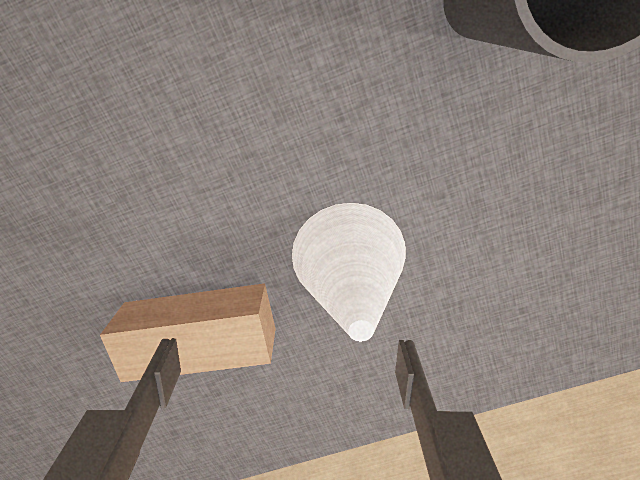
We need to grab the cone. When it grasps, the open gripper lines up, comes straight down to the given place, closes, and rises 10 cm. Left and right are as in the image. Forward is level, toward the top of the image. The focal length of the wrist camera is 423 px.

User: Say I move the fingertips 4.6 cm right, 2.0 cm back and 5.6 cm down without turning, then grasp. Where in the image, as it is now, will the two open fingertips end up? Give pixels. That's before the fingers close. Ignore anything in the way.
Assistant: (290, 317) and (455, 319)

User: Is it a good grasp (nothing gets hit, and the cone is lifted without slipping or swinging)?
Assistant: Yes.

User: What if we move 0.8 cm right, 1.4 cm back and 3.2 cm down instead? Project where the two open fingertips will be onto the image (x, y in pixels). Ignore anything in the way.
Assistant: (216, 335) and (399, 336)

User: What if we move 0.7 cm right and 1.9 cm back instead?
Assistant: (200, 388) and (408, 389)

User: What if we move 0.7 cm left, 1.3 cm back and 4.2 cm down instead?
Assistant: (191, 322) and (367, 324)

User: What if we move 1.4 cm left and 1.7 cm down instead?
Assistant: (160, 331) and (361, 332)

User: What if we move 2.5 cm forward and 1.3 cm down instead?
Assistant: (179, 291) and (395, 293)

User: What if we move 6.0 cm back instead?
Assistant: (195, 451) and (387, 451)

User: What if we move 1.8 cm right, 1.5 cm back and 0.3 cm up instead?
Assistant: (220, 386) and (434, 387)

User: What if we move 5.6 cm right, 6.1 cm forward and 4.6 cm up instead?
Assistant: (299, 287) and (633, 290)
